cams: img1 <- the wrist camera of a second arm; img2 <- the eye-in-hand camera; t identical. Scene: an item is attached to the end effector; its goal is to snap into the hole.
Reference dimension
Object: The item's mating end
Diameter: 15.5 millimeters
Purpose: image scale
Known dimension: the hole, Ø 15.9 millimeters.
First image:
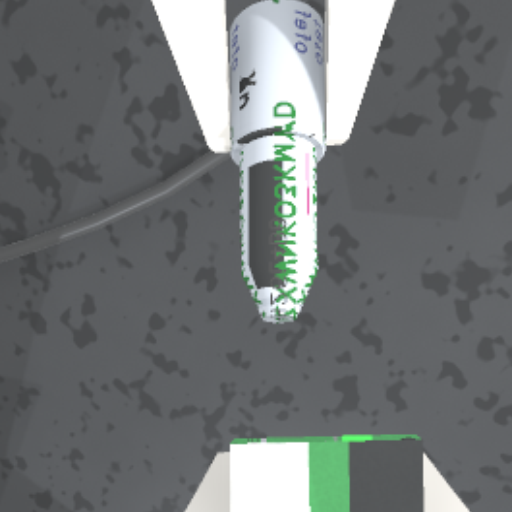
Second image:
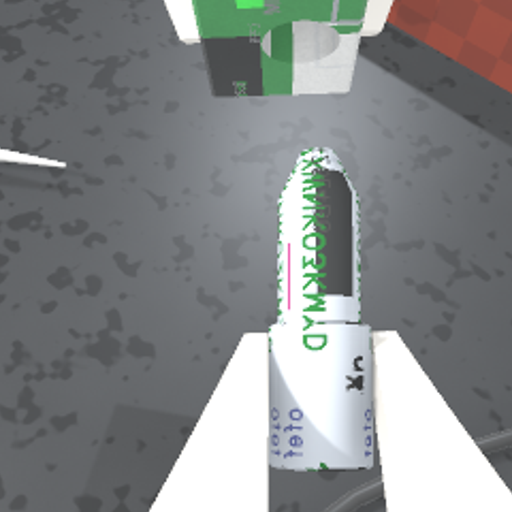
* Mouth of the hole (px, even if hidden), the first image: (296, 438)
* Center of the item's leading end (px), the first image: (279, 318)
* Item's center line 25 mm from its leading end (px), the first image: (278, 197)
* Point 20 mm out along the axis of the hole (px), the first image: (294, 341)
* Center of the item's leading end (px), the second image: (318, 154)
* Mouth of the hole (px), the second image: (300, 43)
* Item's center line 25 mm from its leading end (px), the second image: (319, 280)
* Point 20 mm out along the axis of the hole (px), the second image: (302, 136)
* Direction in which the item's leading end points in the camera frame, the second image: [0.01, -0.99, 0.12]
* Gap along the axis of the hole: 24.4 mm
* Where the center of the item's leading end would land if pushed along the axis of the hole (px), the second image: (315, 38)
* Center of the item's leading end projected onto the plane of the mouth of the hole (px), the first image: (282, 439)
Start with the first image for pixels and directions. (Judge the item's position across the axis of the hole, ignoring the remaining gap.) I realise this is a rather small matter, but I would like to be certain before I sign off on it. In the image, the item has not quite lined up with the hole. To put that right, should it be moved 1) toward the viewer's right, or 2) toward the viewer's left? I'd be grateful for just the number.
1
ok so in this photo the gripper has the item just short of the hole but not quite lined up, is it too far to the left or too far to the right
too far to the left
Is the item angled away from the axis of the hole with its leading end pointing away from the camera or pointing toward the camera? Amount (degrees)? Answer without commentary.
2° toward
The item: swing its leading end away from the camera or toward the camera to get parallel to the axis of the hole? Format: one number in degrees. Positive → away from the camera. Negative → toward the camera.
2
